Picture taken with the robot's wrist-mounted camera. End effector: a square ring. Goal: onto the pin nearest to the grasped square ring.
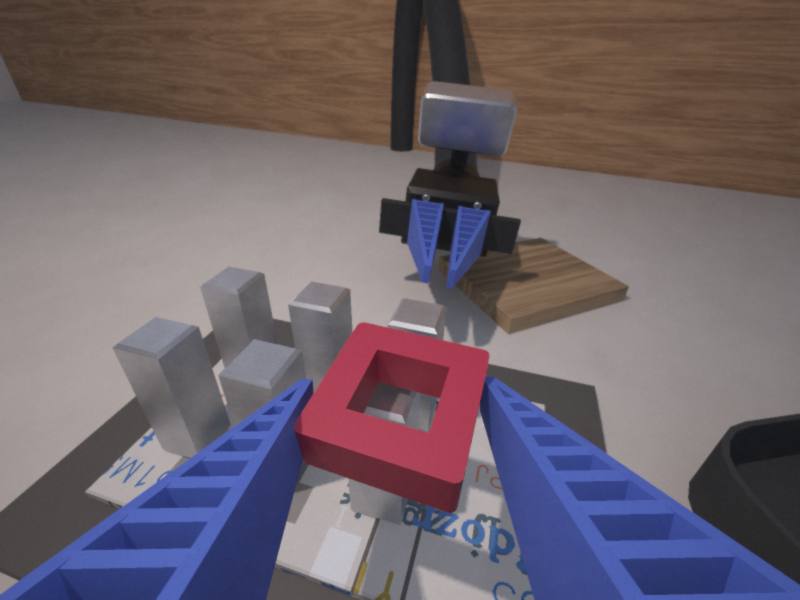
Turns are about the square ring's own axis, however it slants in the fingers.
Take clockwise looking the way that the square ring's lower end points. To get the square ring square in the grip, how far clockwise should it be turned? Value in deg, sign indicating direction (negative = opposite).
-20
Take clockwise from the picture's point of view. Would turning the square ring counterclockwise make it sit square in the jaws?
yes
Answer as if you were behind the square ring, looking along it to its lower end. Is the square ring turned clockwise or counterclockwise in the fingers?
clockwise
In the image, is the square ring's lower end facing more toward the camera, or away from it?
away
